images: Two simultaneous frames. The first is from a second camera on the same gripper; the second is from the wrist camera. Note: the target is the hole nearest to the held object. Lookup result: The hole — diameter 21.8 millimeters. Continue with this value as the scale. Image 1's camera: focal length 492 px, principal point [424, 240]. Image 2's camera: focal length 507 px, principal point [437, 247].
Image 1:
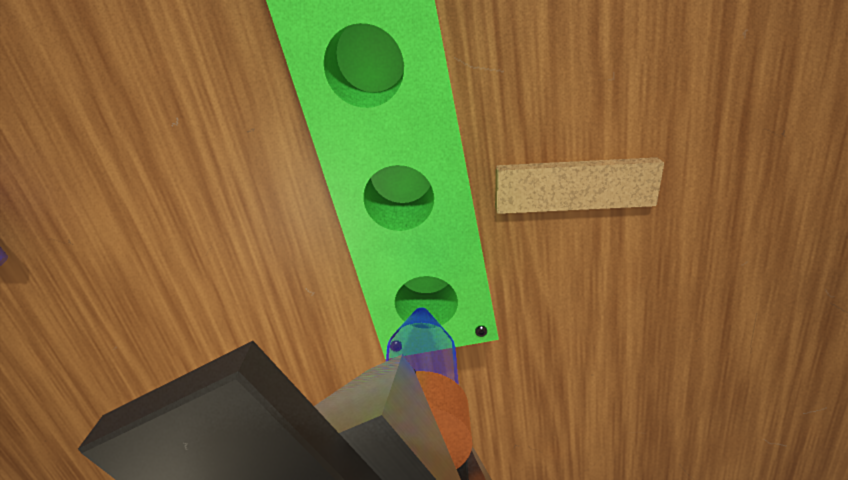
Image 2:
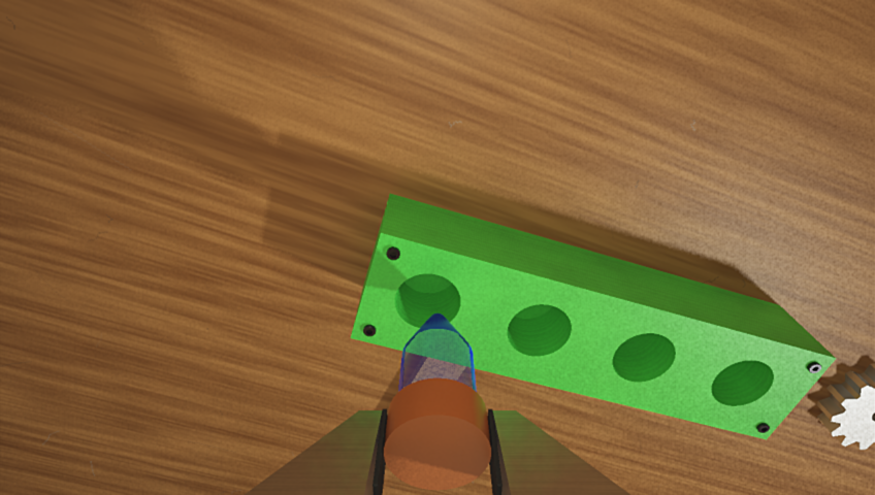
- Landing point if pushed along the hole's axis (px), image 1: [421, 296]
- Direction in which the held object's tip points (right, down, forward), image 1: [0.00, -0.46, 0.89]
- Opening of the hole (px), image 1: [426, 303]
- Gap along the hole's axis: 9.9 mm
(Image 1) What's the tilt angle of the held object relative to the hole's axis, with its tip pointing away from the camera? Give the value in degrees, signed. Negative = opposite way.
0
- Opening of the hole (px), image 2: [427, 302]
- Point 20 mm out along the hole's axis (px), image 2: [426, 340]
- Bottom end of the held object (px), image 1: [421, 313]
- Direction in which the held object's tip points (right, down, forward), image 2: [0.00, -0.46, 0.89]
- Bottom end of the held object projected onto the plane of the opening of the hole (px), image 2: [437, 302]
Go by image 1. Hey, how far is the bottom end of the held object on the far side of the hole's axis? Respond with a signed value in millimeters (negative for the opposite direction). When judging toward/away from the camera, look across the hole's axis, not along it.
-2.8
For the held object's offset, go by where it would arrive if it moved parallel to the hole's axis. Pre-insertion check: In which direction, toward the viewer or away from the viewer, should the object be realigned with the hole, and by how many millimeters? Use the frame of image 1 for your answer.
Away from the viewer, 2.8 mm
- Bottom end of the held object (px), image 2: [437, 319]
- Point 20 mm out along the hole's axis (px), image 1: [426, 340]
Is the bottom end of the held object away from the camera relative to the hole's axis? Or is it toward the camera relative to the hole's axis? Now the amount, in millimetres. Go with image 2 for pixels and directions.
0.1 mm toward
